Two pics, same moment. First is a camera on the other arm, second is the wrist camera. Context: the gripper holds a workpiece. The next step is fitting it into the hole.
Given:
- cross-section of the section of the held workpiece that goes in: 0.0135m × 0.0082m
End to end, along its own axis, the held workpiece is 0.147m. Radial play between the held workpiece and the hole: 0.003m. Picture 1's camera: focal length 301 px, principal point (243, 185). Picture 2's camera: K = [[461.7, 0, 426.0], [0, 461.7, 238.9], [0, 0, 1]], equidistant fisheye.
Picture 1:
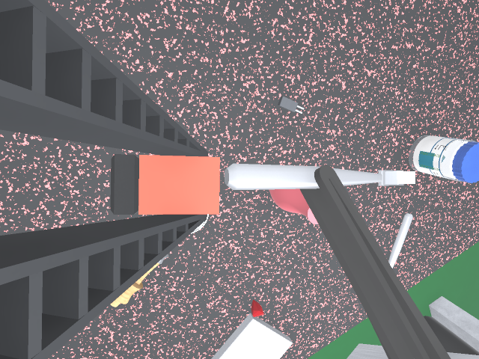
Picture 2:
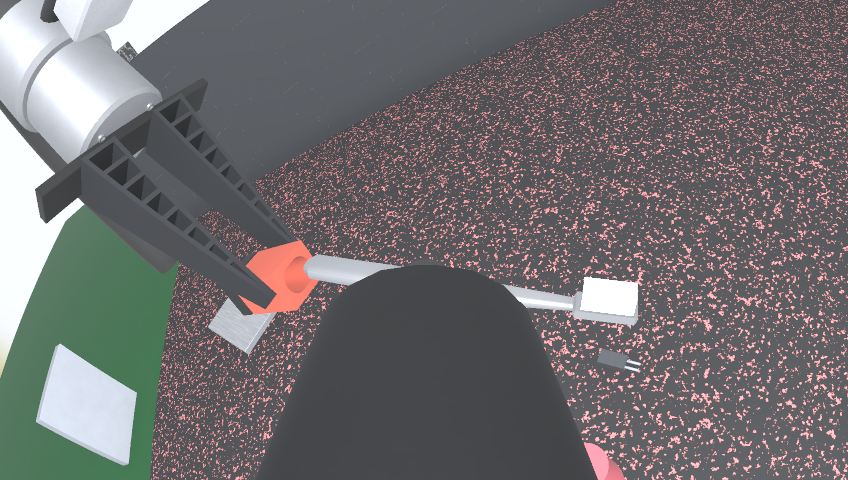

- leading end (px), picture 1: (226, 176)
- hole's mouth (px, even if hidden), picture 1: (217, 185)
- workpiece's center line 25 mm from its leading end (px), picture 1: (267, 177)
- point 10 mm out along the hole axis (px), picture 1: (237, 185)
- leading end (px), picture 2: (308, 265)
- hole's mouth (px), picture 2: (298, 274)
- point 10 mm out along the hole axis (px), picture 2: (312, 271)
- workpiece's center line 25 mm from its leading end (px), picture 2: (353, 272)
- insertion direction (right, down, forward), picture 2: [-0.82, 0.17, 0.54]
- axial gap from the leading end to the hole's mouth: 4 mm
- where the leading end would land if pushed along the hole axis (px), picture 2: (302, 266)
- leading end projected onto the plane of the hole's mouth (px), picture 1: (218, 176)
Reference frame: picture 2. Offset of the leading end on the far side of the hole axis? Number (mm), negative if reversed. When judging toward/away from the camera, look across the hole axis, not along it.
+3
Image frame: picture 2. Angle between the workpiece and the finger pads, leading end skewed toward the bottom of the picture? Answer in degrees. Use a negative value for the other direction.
0
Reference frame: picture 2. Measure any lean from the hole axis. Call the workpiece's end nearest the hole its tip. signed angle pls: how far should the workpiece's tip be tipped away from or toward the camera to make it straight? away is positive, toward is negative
+13°
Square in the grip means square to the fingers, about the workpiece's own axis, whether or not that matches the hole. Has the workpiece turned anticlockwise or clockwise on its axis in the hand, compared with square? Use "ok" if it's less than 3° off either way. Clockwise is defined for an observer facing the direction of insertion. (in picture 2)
anticlockwise
